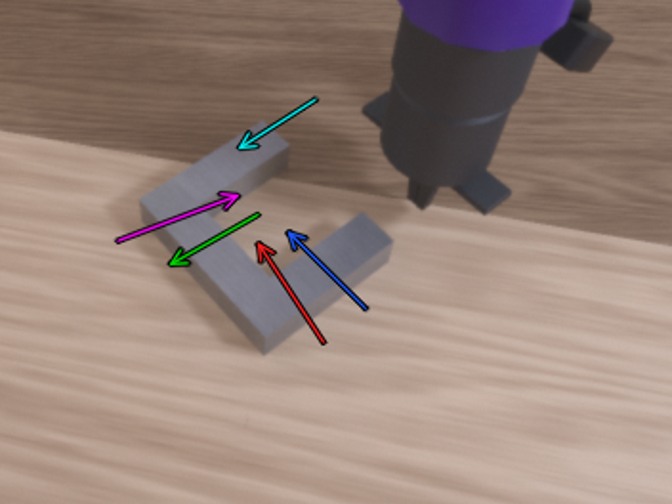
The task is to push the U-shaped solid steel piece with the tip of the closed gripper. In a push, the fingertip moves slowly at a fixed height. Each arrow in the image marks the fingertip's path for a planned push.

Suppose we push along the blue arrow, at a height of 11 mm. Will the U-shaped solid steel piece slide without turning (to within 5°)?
No.
